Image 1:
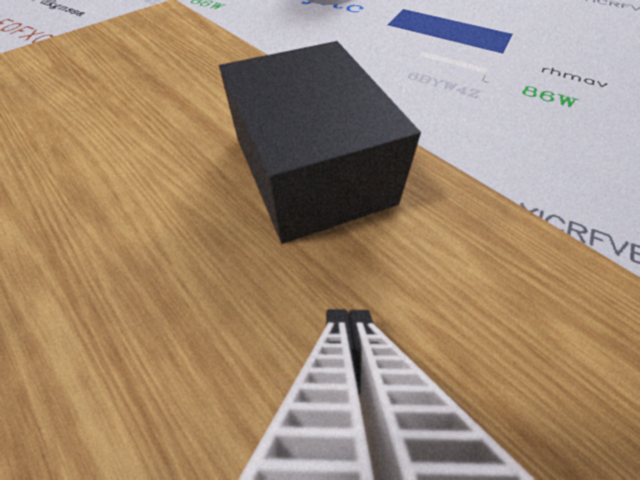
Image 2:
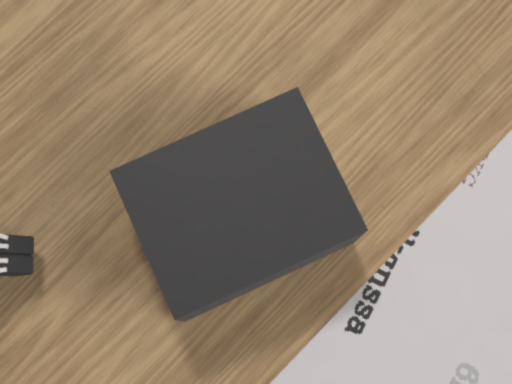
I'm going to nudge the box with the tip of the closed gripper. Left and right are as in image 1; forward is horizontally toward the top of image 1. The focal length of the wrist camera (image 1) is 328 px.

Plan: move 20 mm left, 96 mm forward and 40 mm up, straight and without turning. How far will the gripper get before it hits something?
About 51 mm

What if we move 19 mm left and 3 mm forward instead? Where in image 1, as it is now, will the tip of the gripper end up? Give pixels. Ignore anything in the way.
(299, 320)
